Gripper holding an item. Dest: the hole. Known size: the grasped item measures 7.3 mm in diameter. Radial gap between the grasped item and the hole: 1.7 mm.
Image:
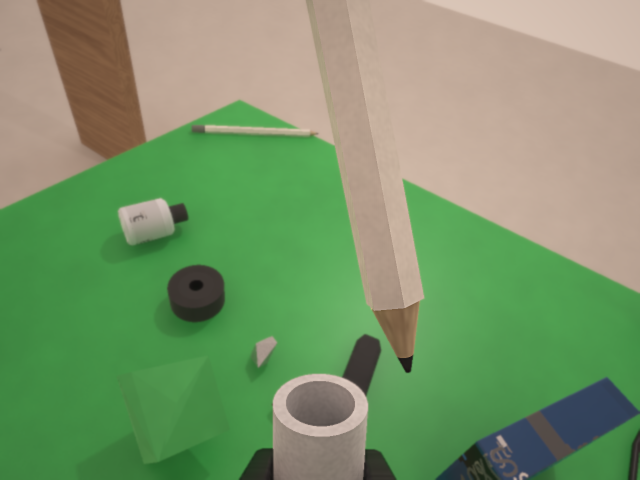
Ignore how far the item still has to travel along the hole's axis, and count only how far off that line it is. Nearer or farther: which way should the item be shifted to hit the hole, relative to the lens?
Farther
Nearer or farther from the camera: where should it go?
farther
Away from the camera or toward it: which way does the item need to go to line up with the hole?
away
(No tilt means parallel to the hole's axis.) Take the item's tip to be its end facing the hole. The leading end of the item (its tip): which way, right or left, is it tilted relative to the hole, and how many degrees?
Right, 14.4°
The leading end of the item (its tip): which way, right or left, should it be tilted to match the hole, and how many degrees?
Left, 14.4°
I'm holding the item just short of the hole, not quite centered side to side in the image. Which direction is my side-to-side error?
Rightward.
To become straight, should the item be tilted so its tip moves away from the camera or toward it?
It should be tilted so its tip moves away from the camera.
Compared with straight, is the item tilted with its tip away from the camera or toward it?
It's tilted with its tip toward the camera.
